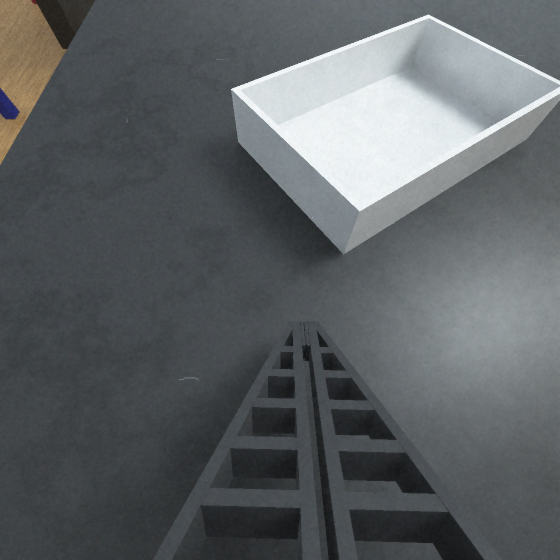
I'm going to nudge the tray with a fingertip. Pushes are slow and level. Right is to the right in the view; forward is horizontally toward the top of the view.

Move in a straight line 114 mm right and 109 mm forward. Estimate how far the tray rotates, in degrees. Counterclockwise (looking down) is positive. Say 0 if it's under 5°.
0
